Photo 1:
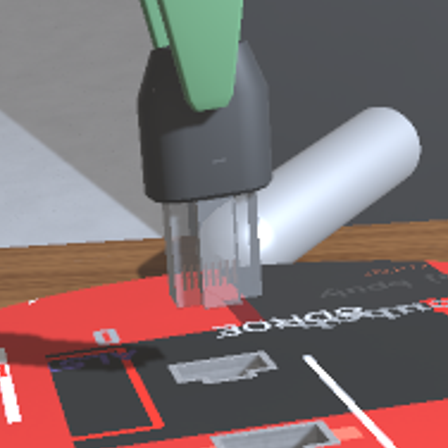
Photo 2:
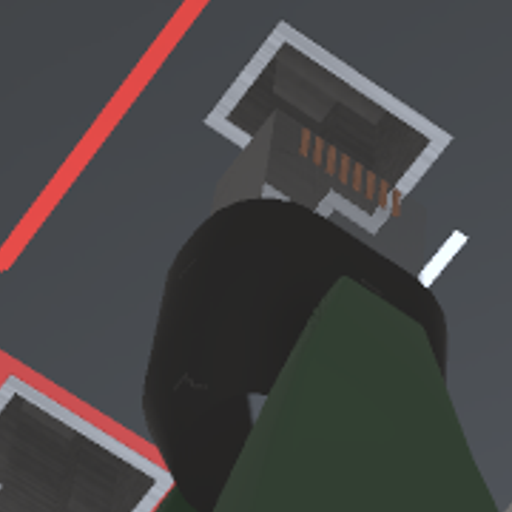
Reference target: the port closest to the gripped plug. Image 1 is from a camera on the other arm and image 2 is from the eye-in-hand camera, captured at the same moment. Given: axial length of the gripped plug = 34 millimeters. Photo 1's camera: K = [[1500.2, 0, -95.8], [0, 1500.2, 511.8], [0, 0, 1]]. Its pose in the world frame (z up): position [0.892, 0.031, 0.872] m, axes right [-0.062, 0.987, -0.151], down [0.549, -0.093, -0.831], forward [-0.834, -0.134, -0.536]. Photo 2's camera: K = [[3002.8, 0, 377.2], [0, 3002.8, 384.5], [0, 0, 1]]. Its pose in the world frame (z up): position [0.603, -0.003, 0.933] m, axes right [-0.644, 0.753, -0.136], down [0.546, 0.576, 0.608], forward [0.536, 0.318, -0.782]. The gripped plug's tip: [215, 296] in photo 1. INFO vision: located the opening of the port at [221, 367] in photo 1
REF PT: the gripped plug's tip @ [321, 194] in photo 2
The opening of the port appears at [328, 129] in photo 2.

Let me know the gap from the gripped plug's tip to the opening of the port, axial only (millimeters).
10.2 mm

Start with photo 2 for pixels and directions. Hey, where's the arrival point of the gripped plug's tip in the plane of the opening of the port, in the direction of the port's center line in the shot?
[327, 128]

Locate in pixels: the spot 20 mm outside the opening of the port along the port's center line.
[317, 263]

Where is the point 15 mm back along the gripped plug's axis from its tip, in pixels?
[307, 310]

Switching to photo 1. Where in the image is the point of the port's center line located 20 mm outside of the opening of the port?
[210, 227]

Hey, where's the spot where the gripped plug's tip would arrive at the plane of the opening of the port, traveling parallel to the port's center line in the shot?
[221, 367]

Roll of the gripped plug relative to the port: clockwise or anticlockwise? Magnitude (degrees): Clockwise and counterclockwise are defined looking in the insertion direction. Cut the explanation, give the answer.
0.0 deg

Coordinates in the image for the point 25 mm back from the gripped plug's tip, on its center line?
[202, 114]

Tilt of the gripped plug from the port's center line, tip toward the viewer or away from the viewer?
away

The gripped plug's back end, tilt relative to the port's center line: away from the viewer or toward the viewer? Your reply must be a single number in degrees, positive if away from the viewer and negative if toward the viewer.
-2.5

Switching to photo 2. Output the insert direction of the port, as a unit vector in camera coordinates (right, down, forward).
[0.02, -0.48, 0.88]

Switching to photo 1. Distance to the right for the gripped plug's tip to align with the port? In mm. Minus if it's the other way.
+0.1

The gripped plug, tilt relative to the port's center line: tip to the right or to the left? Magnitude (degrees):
left, 0.8 deg
